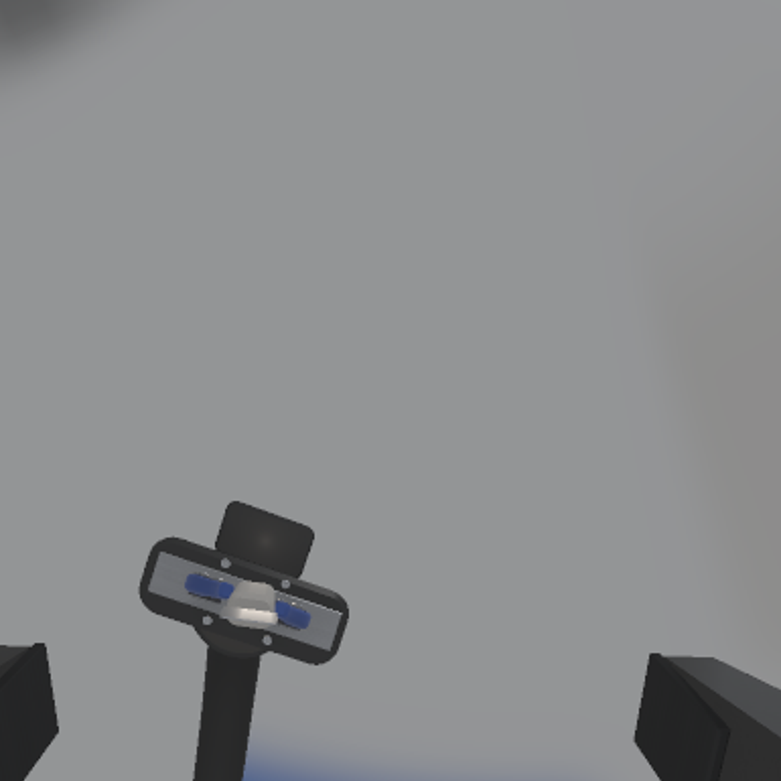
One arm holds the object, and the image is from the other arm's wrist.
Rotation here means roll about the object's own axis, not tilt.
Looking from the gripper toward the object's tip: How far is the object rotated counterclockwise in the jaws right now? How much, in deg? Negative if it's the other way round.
-11

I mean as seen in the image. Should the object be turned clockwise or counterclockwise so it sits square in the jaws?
Clockwise

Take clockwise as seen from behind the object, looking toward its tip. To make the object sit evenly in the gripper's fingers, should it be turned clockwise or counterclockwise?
Counterclockwise

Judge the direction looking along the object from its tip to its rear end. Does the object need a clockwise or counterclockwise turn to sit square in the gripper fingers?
Clockwise
